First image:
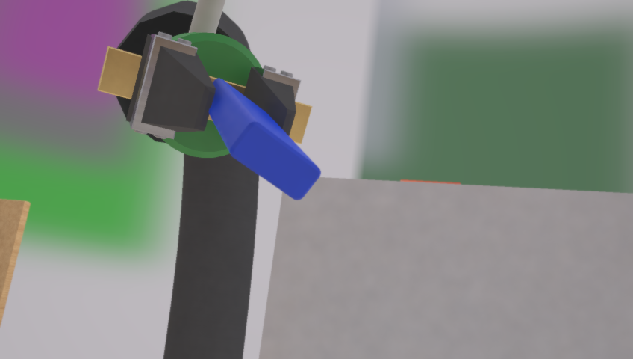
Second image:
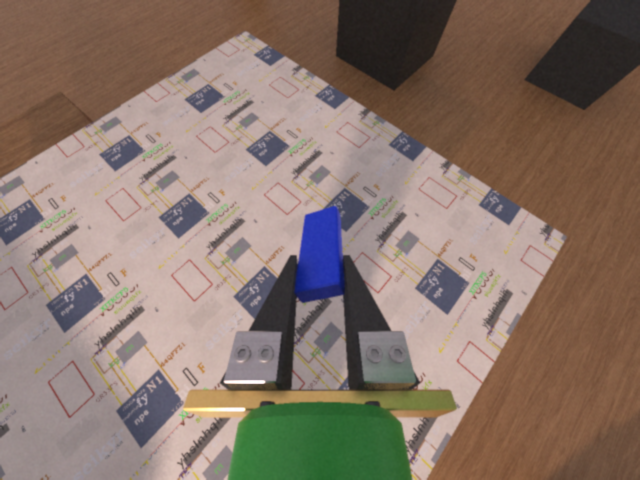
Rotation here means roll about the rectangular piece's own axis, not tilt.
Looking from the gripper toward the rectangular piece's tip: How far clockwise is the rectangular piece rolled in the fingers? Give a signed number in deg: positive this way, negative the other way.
-20.7
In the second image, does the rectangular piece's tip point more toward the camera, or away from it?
away
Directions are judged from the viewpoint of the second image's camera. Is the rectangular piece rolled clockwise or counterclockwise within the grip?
counterclockwise
